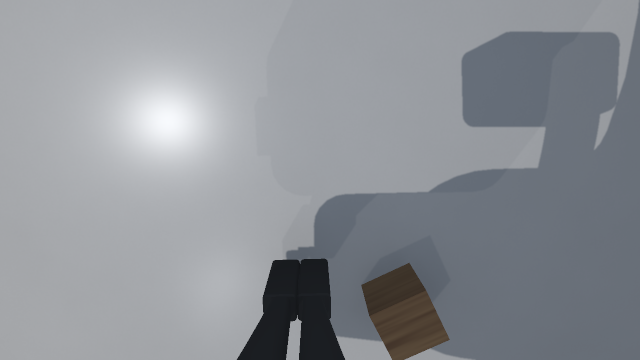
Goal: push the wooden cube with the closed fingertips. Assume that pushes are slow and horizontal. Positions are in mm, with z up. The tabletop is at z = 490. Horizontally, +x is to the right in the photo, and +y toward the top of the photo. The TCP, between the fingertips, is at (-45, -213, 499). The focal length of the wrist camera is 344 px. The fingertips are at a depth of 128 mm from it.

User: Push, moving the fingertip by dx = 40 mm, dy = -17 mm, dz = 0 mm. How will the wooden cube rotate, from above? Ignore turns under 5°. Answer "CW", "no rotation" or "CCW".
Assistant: CCW

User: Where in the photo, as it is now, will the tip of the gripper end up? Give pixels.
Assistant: (405, 310)
